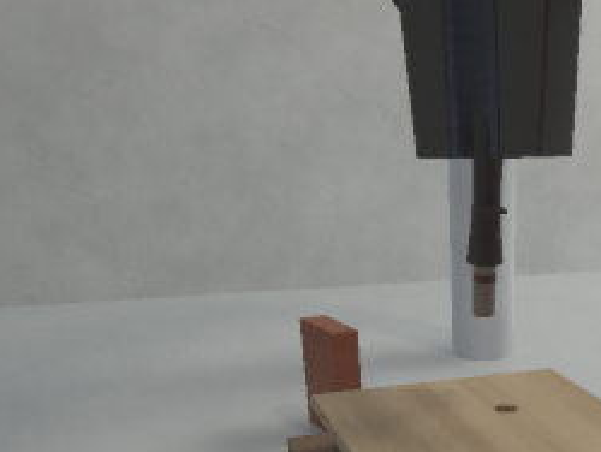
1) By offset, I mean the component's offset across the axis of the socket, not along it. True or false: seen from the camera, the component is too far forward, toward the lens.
False
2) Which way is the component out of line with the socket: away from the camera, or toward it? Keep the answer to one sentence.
It is out of line away from the camera.
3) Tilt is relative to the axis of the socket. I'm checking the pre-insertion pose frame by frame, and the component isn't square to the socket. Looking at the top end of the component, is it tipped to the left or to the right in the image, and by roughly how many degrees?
To the right, about 2°
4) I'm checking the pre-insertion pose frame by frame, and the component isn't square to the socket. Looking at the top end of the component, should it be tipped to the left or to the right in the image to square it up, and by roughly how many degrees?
To the left, about 2°
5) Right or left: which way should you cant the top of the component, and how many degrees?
Left, 2 degrees
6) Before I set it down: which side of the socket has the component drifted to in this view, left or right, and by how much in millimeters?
Left, 5 millimeters
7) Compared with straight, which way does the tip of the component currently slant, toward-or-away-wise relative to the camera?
Away from the camera
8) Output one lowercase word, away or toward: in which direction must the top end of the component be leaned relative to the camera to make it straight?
away
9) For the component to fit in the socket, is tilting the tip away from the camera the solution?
No
